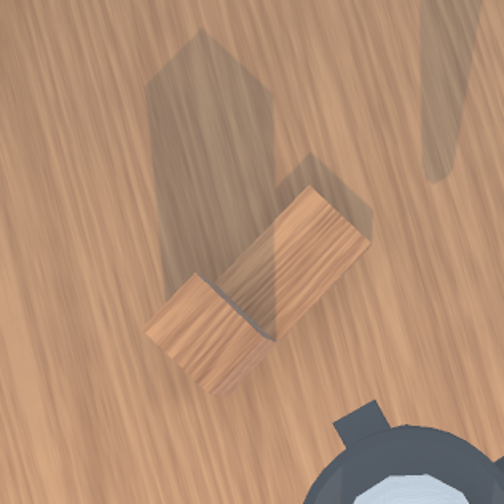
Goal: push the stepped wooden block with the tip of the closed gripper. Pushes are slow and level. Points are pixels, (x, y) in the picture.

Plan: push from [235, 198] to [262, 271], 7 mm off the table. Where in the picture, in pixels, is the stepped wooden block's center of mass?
[232, 319]

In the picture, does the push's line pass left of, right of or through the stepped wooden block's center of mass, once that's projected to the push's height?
Right of it

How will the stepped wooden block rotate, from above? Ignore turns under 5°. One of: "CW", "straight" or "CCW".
CW
